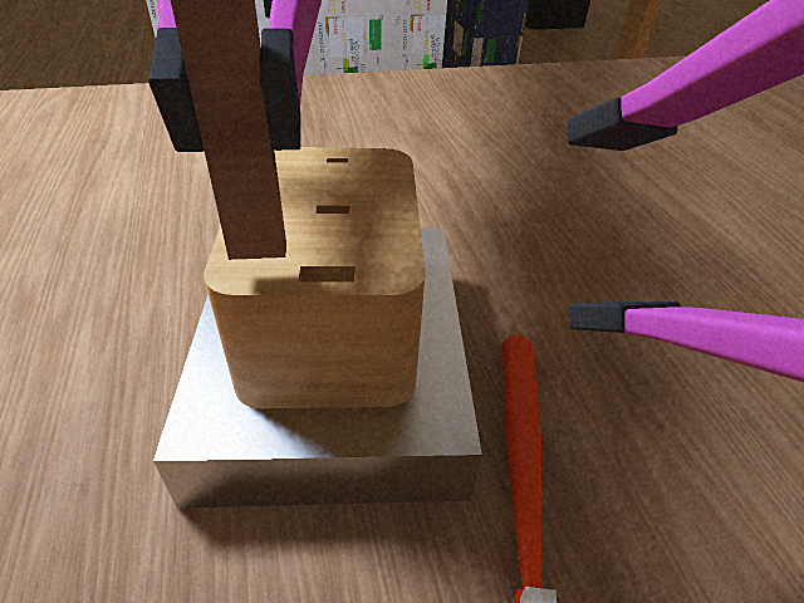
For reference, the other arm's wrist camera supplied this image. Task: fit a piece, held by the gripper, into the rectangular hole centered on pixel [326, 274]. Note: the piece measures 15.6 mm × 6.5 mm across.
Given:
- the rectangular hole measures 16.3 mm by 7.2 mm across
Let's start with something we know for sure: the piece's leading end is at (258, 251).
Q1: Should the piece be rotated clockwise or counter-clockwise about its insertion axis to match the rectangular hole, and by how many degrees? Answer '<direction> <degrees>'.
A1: clockwise 4
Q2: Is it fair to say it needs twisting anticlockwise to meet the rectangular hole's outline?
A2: No
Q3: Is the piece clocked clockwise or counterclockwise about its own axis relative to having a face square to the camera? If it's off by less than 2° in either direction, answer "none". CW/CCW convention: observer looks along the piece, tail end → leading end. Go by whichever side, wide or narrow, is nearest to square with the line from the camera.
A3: clockwise
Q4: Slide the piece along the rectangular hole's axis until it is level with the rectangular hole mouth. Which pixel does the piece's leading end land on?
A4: (262, 274)
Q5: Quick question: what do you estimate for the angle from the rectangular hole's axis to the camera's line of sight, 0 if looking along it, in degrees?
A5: 51
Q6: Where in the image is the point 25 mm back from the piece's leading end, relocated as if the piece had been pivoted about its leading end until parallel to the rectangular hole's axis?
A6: (244, 172)
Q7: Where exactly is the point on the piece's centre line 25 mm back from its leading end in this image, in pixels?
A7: (244, 172)
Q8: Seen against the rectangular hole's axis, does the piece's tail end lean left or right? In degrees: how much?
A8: 0°
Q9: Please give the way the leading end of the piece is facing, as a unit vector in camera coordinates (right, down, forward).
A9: [-0.04, 0.73, 0.68]
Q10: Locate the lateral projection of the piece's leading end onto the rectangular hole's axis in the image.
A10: (325, 251)
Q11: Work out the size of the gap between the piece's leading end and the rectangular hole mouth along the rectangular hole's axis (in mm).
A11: 8
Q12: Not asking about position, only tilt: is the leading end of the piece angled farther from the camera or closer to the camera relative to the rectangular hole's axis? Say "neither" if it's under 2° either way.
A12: neither
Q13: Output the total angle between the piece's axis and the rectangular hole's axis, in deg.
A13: 0
